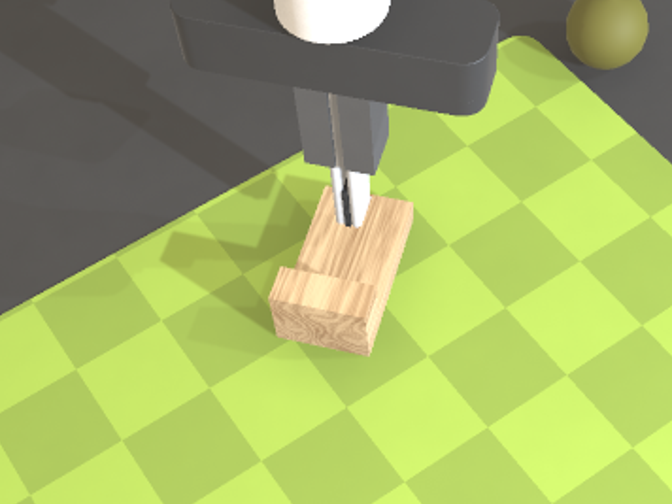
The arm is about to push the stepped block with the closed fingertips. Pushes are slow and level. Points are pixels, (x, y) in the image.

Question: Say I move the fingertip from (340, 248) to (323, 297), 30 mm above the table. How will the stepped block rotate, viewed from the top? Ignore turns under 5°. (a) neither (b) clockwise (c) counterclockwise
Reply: a
